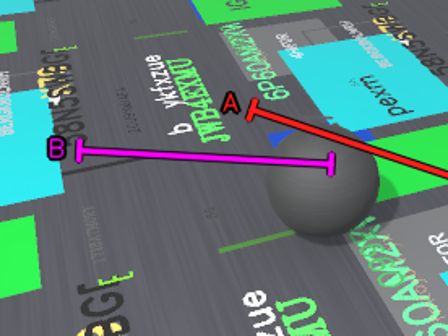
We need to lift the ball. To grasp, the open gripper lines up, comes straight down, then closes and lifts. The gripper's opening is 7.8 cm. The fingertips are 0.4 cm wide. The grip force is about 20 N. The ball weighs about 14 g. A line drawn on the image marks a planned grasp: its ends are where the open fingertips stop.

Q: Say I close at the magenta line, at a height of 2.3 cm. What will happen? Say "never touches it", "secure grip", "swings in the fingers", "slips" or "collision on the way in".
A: collision on the way in
